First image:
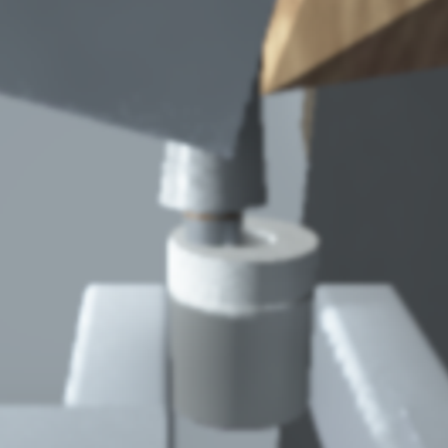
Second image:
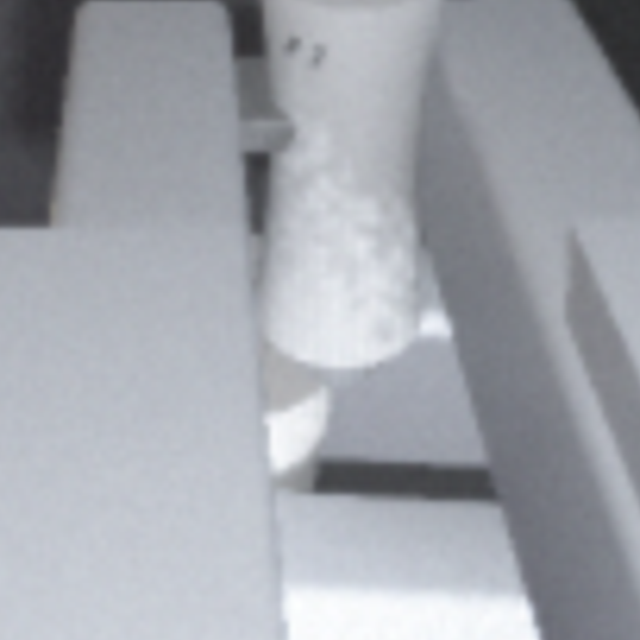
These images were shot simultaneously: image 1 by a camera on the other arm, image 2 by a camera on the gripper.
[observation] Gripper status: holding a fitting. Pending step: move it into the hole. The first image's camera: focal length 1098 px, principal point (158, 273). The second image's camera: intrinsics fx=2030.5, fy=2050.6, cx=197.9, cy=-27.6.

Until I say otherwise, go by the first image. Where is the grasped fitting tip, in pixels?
(214, 241)

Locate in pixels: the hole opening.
(243, 238)

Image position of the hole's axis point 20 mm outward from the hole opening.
(247, 88)

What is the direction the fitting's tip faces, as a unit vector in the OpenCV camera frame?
[-0.01, 0.98, 0.22]

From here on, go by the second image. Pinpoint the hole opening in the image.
(222, 329)

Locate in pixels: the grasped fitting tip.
(335, 355)

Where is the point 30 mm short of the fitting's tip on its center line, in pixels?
(349, 40)

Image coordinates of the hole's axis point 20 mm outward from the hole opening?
(254, 134)

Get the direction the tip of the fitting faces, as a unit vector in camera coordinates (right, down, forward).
[0.00, 0.84, 0.54]

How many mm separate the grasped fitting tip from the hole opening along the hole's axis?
2.3 mm

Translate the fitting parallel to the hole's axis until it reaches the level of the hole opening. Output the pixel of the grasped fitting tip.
(330, 376)

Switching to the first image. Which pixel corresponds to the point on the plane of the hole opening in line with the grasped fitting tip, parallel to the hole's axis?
(213, 258)

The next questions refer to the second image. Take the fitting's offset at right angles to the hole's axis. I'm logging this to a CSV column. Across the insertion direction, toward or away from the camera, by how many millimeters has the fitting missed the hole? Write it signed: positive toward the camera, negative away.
2.8

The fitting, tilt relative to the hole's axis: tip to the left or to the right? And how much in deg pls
Right, 7°

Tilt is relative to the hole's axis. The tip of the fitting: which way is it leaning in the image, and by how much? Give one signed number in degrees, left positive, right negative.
-7°
